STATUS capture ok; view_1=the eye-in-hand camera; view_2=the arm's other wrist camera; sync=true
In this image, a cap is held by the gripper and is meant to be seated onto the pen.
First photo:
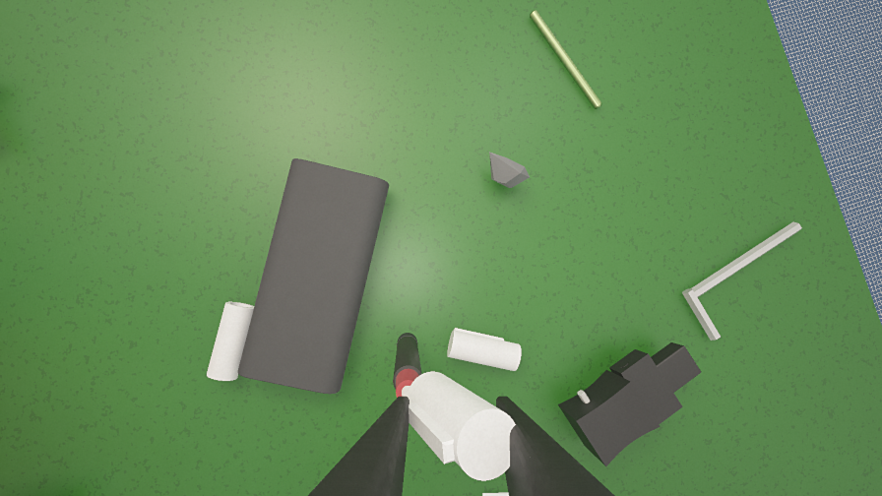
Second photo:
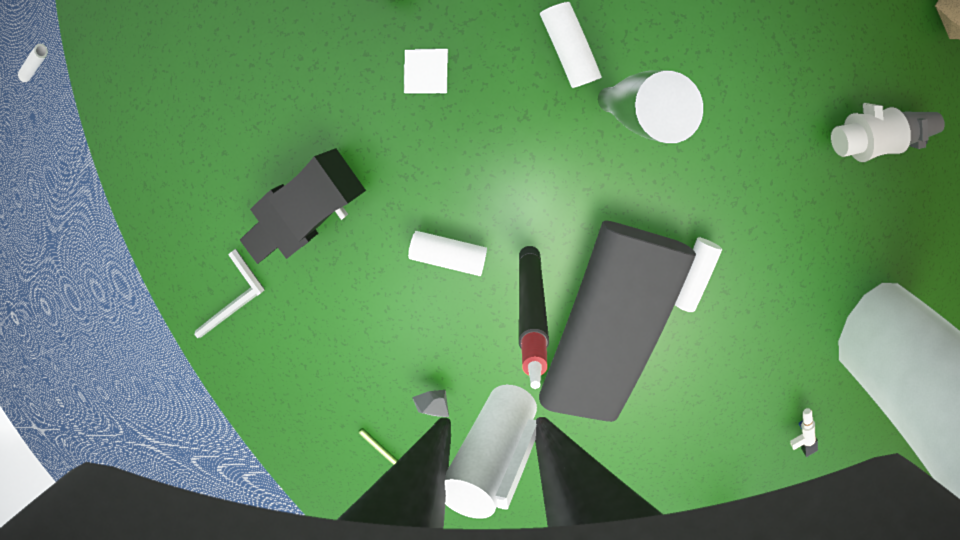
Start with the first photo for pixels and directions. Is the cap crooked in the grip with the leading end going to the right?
no
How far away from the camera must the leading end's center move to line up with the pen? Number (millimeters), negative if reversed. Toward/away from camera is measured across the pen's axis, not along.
2.0
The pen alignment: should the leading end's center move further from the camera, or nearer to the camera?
further
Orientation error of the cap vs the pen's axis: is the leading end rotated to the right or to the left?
left
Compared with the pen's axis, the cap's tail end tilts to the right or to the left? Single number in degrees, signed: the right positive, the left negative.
16
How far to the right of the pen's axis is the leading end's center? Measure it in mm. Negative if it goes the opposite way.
6.3
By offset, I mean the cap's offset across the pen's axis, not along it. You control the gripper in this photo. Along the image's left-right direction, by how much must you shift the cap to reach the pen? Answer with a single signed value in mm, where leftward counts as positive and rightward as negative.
+6.3 mm
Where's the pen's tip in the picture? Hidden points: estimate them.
(408, 401)
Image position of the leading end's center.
(430, 396)
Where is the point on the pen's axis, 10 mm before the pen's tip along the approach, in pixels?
(408, 413)
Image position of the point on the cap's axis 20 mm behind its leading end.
(459, 420)
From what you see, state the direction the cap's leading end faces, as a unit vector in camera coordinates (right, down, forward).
[-0.35, 0.06, 0.93]
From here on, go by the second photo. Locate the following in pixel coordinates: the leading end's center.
(513, 403)
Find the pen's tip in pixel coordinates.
(535, 384)
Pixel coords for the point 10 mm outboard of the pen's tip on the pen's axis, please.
(536, 408)
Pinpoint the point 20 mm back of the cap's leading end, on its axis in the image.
(488, 454)
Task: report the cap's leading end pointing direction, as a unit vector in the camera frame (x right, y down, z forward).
[0.35, -0.39, 0.85]
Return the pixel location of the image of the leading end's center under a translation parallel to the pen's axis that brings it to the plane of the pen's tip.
(513, 391)
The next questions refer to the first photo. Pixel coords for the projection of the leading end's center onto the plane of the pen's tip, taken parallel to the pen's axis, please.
(429, 391)
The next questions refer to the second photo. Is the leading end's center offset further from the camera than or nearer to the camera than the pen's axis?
further
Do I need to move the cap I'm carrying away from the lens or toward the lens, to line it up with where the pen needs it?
I need to move it toward the lens.
